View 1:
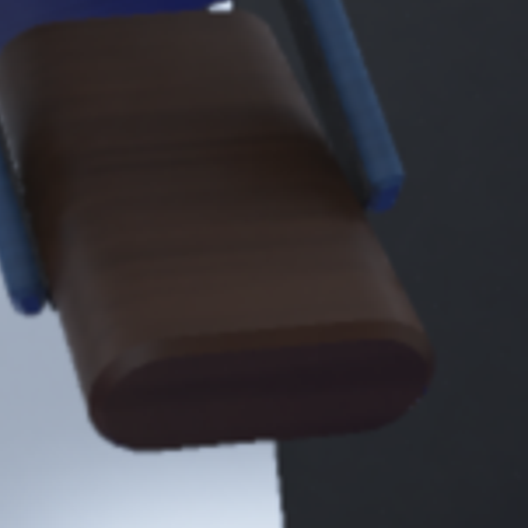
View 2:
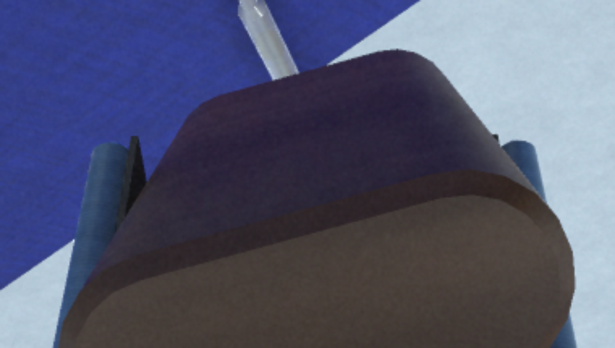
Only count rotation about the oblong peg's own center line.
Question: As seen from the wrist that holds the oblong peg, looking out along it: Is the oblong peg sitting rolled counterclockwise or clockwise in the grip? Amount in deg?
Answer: 15° counterclockwise

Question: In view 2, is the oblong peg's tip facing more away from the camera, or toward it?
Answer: Away

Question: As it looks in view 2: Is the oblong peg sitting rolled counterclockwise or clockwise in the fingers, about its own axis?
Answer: Counterclockwise

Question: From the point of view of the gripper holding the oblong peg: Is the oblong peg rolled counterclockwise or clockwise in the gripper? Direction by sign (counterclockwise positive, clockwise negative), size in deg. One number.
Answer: +15

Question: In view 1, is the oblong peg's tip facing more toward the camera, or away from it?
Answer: Toward

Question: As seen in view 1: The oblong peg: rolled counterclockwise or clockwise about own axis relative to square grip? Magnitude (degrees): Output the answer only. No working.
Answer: 15° clockwise
